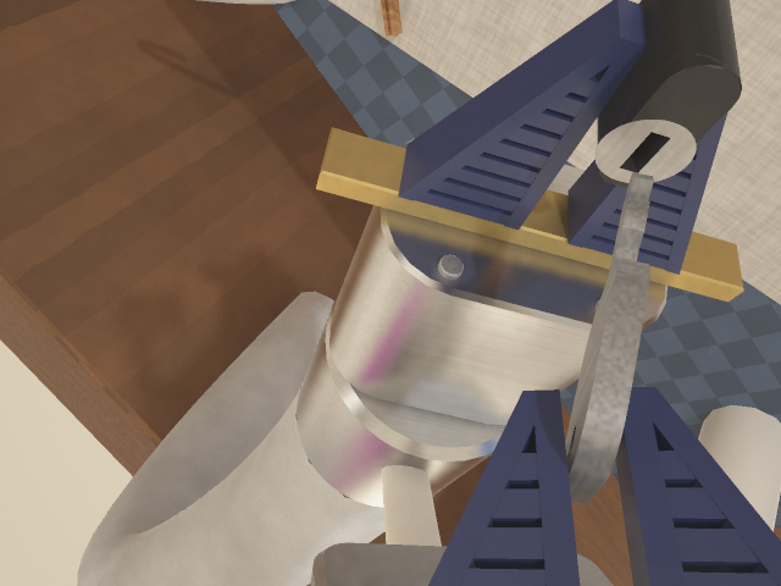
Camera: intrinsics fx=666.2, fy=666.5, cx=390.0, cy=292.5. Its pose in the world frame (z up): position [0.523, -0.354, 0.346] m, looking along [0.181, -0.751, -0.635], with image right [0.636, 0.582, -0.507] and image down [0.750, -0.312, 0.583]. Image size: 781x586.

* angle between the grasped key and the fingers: 19 degrees
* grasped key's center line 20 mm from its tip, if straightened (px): (645, 299)

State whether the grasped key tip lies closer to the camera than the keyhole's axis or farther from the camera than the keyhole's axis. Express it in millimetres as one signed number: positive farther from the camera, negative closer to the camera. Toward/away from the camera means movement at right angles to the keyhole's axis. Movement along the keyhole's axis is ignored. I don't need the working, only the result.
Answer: -1.3

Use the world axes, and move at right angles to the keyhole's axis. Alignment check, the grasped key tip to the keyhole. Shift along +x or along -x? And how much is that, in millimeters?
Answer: 1.3 mm +x

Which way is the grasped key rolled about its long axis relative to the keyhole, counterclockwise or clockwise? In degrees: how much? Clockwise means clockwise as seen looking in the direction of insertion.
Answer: 20 degrees counterclockwise

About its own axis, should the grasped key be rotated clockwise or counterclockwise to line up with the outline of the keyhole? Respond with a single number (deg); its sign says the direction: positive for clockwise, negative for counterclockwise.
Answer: 20
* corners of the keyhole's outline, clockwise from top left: (651, 131), (671, 137), (637, 173), (619, 167)
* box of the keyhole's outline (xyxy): [619, 131, 671, 173]

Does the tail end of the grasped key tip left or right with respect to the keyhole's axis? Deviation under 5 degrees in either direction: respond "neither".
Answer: left

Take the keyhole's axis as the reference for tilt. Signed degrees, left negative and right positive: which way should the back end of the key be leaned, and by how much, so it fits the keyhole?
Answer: +10°

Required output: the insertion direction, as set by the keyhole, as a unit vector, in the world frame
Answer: [-0.47, 0.00, -0.88]
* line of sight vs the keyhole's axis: 49 degrees
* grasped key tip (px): (640, 179)
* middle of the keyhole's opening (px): (644, 153)

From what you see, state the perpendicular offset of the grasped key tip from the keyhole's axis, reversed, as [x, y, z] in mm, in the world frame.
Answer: [1.3, -0.2, -0.7]
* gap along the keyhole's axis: 6.1 mm
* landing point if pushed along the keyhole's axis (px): (639, 147)
